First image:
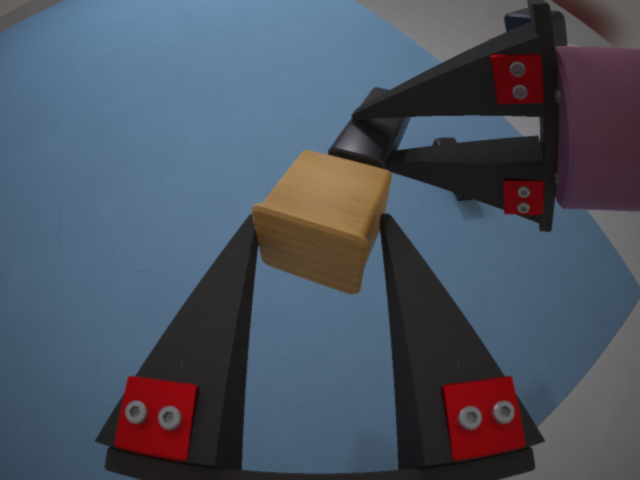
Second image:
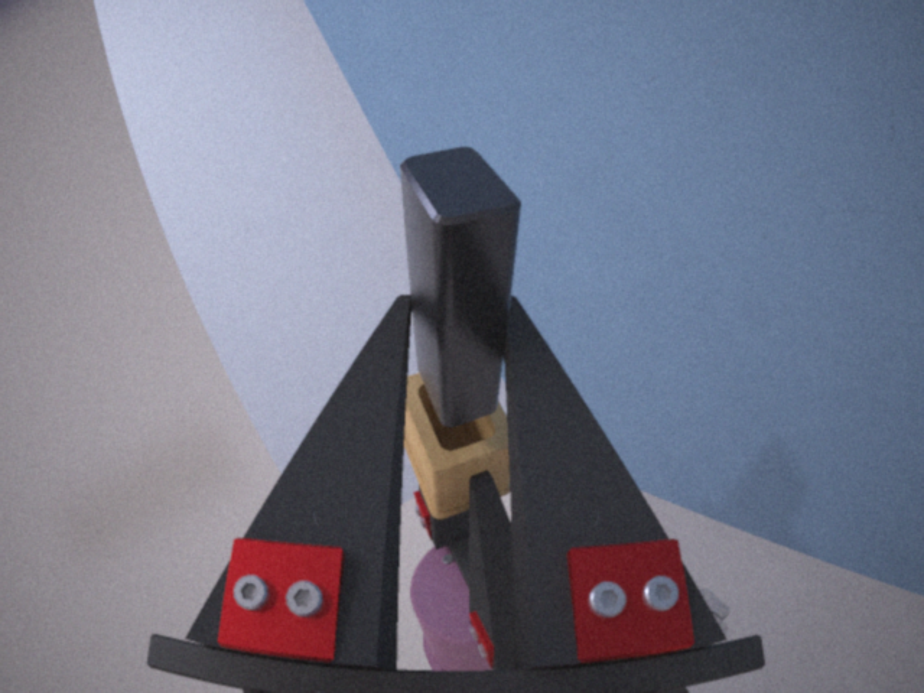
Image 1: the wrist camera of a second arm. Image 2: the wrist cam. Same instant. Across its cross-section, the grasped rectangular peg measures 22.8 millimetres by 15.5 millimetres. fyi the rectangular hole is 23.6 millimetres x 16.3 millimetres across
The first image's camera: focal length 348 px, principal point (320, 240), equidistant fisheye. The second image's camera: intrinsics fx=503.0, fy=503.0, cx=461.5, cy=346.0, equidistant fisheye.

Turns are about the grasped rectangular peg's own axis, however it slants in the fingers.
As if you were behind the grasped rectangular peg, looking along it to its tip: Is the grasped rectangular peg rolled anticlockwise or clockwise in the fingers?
Anticlockwise
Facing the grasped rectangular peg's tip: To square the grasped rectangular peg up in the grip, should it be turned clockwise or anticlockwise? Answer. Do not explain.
Anticlockwise
